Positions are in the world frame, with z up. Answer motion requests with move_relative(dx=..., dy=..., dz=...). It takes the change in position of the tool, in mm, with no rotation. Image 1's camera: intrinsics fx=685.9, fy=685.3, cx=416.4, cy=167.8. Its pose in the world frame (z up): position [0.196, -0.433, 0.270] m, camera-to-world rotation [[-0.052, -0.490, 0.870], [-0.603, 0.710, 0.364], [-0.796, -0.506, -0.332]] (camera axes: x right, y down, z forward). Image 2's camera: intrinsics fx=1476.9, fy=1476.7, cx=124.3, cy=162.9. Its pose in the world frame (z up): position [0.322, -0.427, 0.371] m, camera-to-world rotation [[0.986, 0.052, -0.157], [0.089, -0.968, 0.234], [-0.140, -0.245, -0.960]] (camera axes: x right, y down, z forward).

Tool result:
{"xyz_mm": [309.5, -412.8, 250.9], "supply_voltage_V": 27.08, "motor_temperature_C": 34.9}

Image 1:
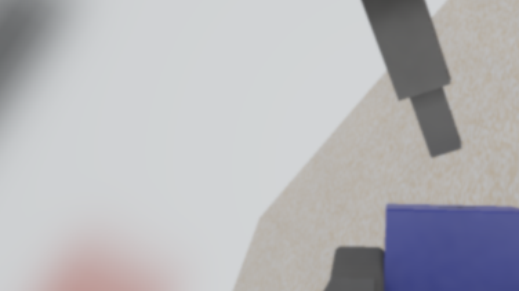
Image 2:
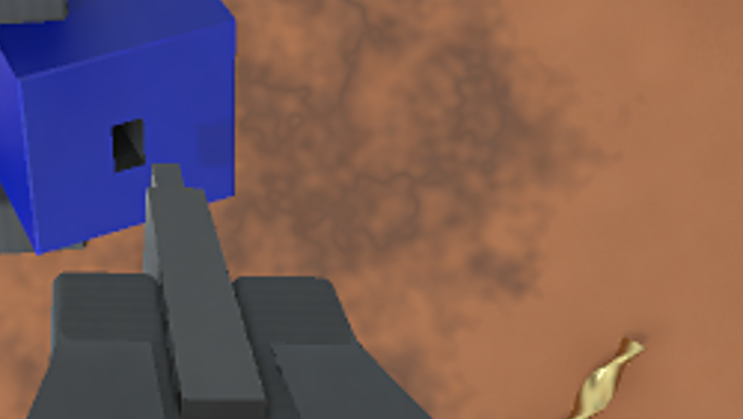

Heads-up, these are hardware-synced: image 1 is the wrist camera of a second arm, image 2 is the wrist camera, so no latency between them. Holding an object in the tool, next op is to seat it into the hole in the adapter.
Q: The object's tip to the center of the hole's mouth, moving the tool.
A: move_relative(dx=-5.0, dy=6.0, dz=-6.4)
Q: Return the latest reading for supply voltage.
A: 27.08 V
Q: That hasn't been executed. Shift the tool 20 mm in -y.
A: move_relative(dx=0.0, dy=-20.0, dz=0.0)
